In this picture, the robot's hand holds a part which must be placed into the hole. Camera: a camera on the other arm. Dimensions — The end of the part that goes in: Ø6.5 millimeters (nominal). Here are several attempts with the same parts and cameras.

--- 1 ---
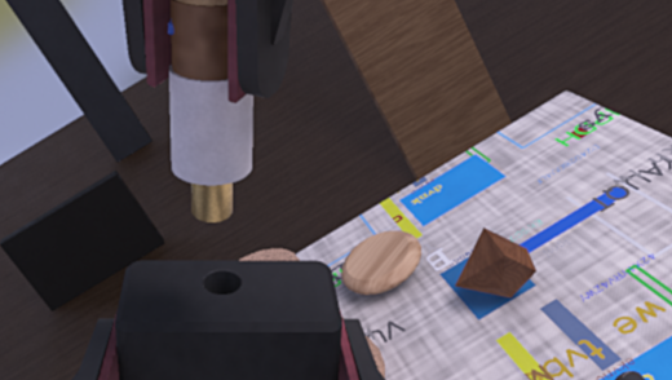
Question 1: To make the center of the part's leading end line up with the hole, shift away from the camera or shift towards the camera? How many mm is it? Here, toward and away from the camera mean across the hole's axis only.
away, 8.2 mm

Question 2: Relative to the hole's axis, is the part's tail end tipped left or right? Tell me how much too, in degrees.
0°

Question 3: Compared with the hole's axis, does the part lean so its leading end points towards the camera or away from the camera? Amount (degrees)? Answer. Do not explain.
towards, 2°
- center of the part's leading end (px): [212, 212]
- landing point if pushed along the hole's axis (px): [213, 311]

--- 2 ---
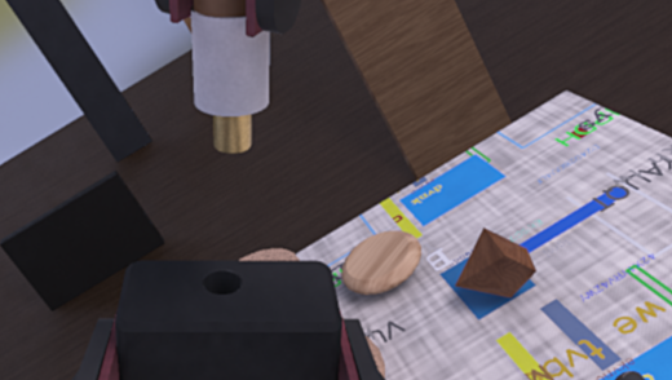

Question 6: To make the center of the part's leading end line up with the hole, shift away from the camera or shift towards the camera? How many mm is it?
towards, 4.0 mm

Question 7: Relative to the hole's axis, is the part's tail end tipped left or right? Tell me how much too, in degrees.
left, 1°

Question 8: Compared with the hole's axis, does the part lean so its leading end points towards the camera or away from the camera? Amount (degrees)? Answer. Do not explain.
towards, 1°
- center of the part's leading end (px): [232, 145]
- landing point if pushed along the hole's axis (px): [232, 268]

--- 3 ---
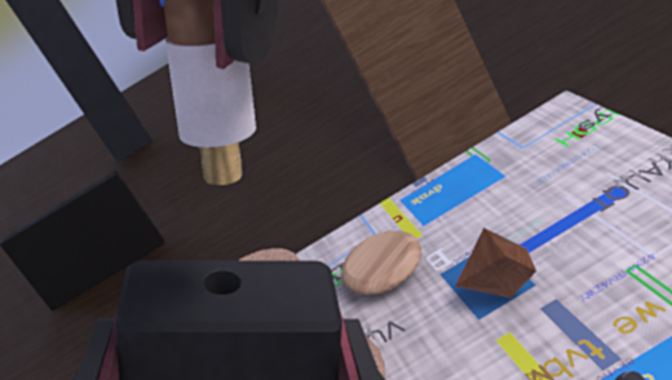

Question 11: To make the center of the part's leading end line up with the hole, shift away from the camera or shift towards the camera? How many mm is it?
away, 1.6 mm

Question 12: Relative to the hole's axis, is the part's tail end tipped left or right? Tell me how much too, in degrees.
left, 6°

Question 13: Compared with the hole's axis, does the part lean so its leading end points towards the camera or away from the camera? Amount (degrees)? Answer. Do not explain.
towards, 3°
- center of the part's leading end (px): [223, 176]
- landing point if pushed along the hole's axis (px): [223, 287]

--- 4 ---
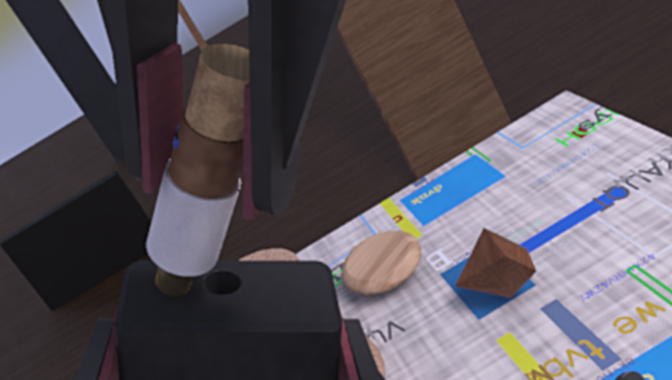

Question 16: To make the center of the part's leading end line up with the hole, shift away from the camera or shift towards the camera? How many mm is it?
away, 1.2 mm

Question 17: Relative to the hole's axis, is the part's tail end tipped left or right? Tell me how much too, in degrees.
right, 13°

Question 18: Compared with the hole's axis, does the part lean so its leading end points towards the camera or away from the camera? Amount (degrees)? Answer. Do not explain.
away, 8°
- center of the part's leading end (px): [172, 283]
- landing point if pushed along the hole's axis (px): [173, 287]

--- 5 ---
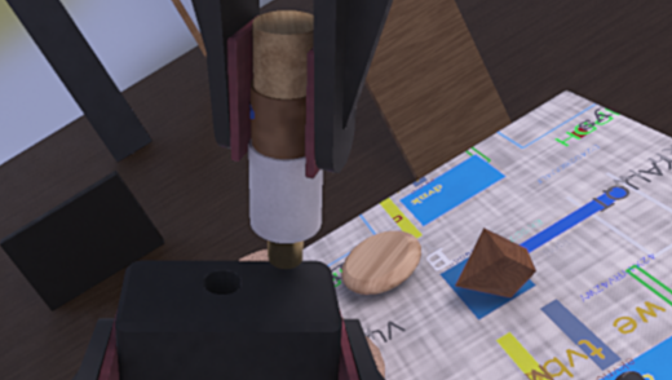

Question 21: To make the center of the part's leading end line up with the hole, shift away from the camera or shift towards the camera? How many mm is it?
towards, 3.6 mm

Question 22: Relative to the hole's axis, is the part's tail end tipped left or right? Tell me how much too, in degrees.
left, 2°

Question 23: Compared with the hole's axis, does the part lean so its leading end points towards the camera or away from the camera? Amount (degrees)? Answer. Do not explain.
away, 3°
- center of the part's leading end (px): [285, 258]
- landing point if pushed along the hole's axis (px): [285, 271]
